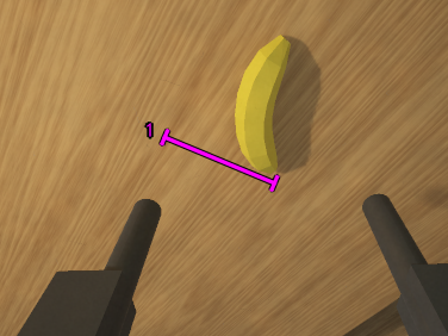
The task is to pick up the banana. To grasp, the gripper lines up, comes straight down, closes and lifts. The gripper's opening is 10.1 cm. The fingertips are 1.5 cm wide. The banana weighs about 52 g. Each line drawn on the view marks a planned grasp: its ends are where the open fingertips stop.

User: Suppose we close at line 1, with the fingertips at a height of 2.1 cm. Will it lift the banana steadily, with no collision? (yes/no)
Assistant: no
